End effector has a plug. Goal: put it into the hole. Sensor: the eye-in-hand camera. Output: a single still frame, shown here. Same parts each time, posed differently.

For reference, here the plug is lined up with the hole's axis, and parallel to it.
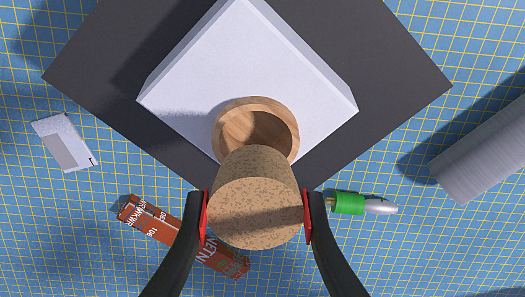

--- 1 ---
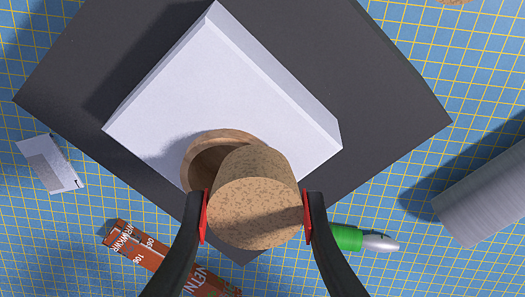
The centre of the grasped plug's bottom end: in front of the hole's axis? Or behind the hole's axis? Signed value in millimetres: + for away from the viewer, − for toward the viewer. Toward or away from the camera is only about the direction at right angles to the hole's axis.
-5
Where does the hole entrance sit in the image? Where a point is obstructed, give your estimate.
(227, 179)
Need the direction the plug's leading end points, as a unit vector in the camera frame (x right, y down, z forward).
[-0.01, -0.55, 0.83]

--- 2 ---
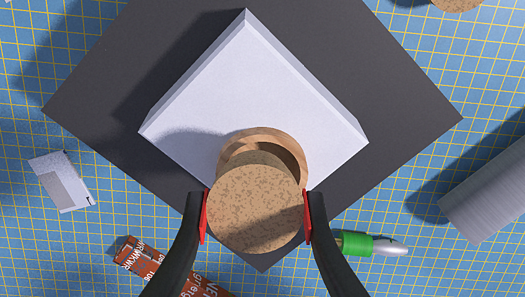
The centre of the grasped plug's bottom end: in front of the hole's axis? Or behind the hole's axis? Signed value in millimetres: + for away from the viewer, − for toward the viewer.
-2
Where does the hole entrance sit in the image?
(262, 176)
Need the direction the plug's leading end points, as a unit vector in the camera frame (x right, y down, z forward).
[-0.02, -0.31, 0.95]

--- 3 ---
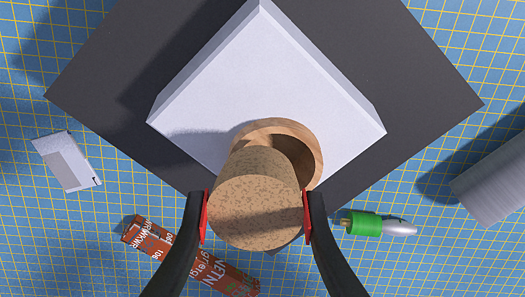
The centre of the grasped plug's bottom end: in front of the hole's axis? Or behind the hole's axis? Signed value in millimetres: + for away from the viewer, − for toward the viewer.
0
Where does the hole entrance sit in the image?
(275, 168)
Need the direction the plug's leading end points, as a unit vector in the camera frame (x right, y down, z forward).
[0.04, -0.51, 0.86]

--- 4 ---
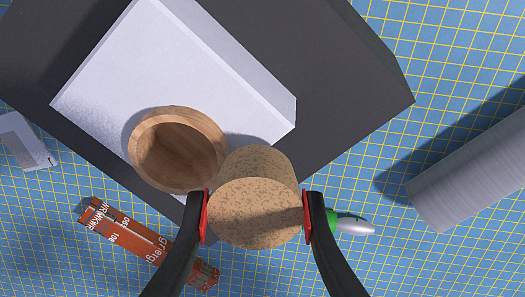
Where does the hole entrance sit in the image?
(176, 157)
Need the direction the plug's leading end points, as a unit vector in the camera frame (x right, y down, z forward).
[0.03, -0.56, 0.83]

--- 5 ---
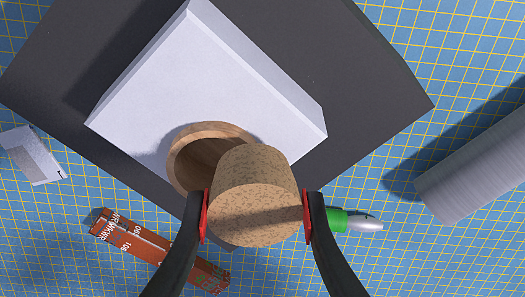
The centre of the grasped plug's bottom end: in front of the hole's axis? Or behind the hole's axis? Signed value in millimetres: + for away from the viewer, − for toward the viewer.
-5
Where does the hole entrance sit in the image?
(214, 171)
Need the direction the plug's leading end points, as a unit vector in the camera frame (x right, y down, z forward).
[-0.05, -0.65, 0.76]

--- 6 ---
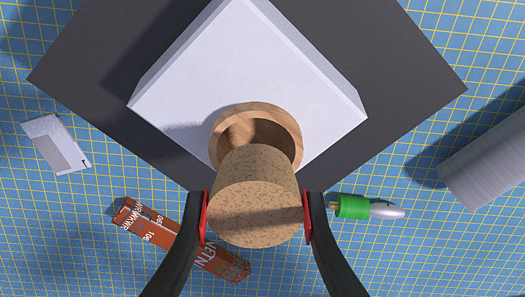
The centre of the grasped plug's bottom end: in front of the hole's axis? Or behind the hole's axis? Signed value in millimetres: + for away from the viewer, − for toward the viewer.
3
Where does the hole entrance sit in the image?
(255, 152)
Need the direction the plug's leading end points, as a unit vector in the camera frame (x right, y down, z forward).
[0.00, -0.61, 0.79]
